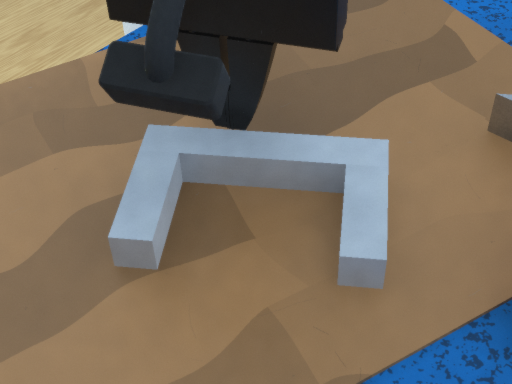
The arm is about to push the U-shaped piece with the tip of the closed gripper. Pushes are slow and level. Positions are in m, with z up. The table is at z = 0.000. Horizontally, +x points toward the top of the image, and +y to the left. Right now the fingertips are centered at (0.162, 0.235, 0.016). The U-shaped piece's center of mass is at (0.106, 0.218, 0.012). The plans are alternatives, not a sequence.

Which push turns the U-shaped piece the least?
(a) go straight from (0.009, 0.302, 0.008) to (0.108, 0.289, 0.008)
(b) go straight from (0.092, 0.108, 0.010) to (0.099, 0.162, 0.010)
(b)

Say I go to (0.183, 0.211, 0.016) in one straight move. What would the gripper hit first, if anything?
Nothing

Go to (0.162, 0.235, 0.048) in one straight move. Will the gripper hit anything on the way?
No

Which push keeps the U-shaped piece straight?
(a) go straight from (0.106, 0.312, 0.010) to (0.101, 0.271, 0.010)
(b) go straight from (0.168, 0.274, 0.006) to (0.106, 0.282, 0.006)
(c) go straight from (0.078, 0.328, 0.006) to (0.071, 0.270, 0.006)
(a)
